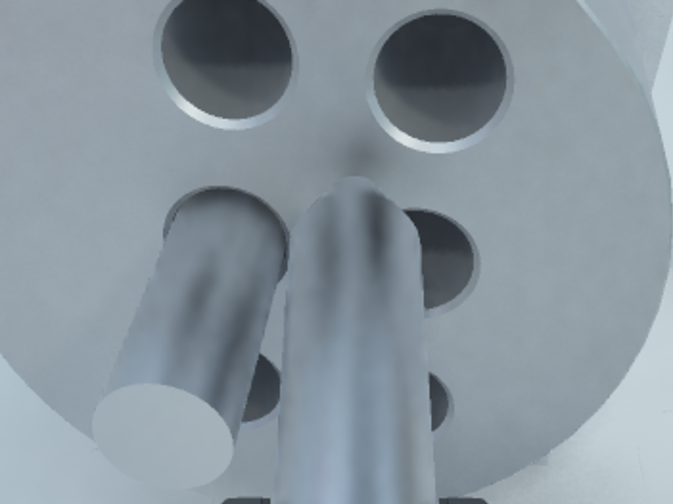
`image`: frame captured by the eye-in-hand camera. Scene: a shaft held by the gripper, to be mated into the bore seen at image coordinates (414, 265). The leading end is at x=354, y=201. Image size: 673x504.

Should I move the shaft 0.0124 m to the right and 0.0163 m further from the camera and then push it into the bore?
No. Tilt the shaft's tail end 6° to the left and 6° nearer to the camera, pivoting on its leading end. Then make that move, and push it straight in.
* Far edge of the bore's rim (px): x=407, y=313
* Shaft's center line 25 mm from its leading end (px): x=354, y=298
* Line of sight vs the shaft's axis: 37°
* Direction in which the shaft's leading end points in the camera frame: [0.00, -0.77, 0.64]
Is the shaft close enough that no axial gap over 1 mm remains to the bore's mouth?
No
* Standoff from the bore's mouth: 0.0073 m
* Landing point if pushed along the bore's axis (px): x=358, y=179
